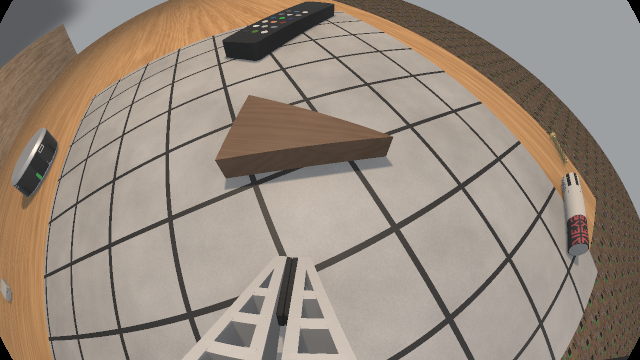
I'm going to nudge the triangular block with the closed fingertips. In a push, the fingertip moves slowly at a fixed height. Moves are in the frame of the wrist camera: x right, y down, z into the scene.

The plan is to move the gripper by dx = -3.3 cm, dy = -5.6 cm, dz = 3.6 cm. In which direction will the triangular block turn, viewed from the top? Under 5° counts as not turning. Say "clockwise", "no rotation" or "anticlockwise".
clockwise

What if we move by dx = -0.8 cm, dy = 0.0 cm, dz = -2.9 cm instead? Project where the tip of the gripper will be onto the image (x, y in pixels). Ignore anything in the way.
(250, 299)

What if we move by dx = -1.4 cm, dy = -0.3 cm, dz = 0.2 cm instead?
(259, 253)

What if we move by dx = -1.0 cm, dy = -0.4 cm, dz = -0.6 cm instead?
(262, 257)

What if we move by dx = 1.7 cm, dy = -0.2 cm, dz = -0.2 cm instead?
(339, 261)
